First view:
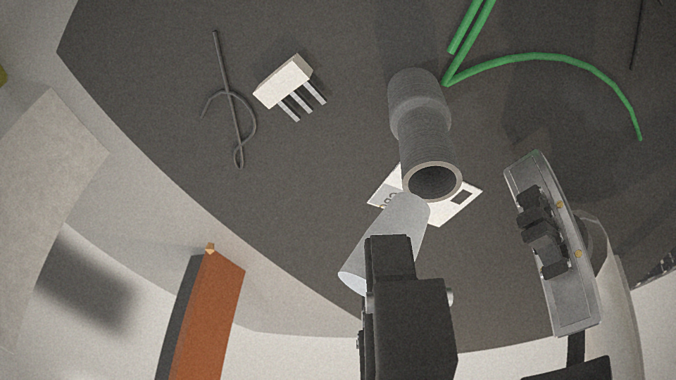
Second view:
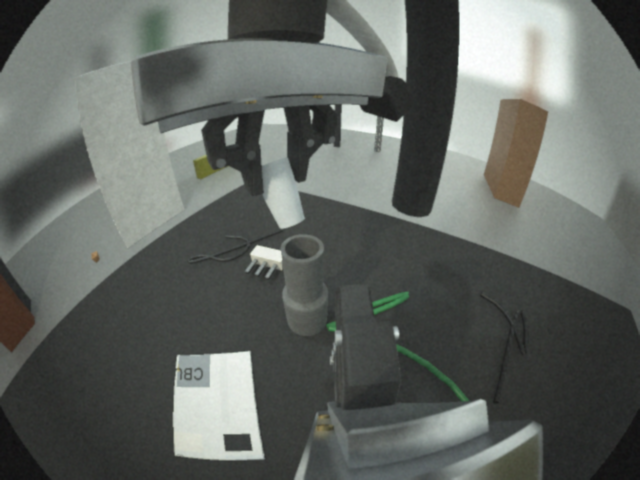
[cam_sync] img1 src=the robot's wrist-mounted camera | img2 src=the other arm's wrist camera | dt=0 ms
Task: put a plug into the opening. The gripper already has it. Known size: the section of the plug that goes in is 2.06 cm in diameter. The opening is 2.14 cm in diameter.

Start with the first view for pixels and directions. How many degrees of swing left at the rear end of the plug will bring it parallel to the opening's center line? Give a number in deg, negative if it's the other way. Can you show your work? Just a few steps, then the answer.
Tip at (411, 206)
30 mm back along its center line: (377, 270)
If it were straight, that would be at (415, 277)
The difference has a component of 38.3 px left
At about 2.92 px/mm, that's 38.3 / 2.92 = 13.1 mm
Its rear end leans asin(13.1 / 30) = 26° that way, so its tip points right
Answer: -26
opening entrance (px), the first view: (432, 183)
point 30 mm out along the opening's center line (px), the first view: (441, 245)
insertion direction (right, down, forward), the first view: [0.09, -0.77, 0.63]
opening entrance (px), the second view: (302, 247)
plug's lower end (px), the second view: (292, 222)
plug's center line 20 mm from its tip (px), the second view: (280, 192)
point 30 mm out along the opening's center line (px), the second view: (299, 204)
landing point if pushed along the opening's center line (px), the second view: (293, 239)
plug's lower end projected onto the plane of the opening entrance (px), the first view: (409, 182)
